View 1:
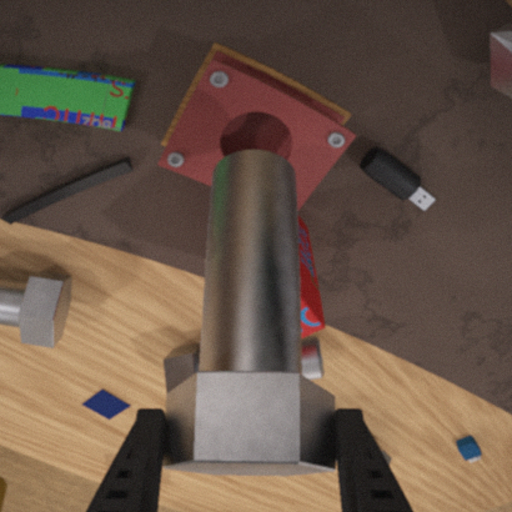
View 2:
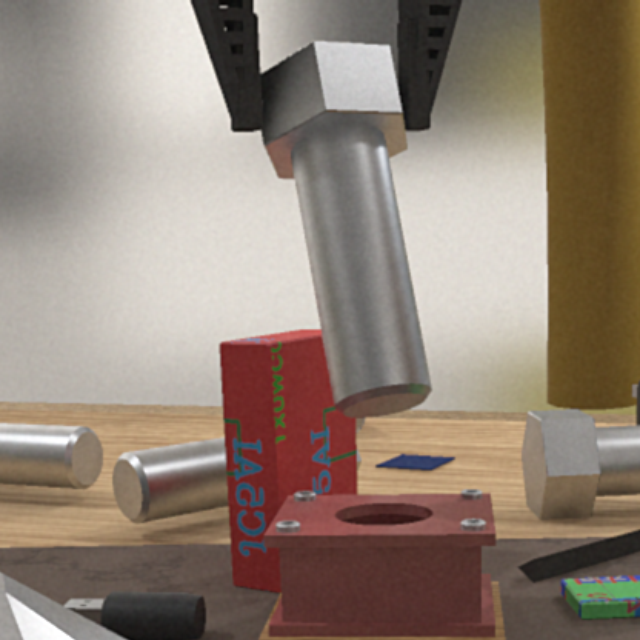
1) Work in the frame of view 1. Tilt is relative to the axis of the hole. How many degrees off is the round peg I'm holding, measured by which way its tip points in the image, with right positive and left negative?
1.7°
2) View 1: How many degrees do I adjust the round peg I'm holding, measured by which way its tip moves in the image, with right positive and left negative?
-1.7°
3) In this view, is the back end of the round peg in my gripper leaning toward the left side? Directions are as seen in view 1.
Yes
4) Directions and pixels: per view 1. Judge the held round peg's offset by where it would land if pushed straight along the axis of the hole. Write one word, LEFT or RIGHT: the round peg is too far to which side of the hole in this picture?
LEFT
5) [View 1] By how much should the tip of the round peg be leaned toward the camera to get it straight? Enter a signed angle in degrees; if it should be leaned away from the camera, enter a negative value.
-23.3°
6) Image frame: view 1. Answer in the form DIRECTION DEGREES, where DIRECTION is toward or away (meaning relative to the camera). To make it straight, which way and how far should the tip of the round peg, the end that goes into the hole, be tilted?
away 23.3
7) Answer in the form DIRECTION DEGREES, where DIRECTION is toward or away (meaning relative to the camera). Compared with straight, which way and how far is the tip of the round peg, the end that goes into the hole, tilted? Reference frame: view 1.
toward 23.3
